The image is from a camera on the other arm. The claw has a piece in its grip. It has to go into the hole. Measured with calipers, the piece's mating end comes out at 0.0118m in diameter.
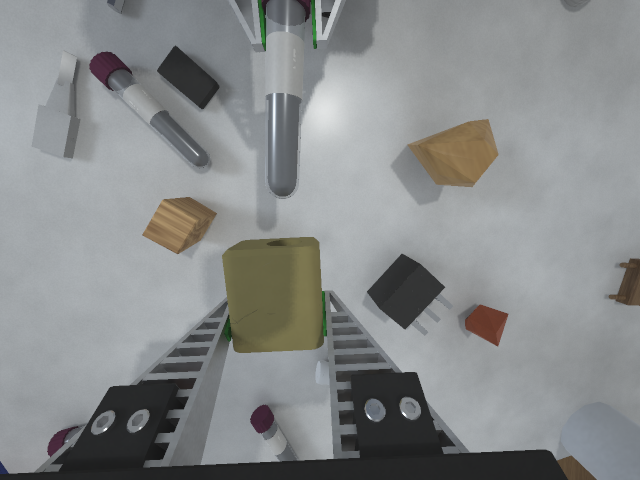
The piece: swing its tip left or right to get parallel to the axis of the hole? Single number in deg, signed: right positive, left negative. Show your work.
Tip at (281, 198)
50 mm back along its center line: (285, 36)
If it were straight, that would be at (269, 40)
The difference has a component of 15.8 px right
At about 3.21 px/mm, that's 15.8 / 3.21 = 4.9 mm
Its back end leans asin(4.9 / 50) = 6° that way, so its tip points left
Answer: 6
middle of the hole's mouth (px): (284, 242)
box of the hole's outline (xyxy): [266, 239, 301, 246]
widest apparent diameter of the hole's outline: 35 px
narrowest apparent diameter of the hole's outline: 6 px
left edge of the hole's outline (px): (266, 243)
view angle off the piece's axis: 86 degrees
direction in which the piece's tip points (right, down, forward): [-0.06, 0.97, 0.22]
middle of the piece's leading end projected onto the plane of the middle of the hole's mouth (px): (285, 241)
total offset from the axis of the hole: 2.9 mm
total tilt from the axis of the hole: 7 degrees
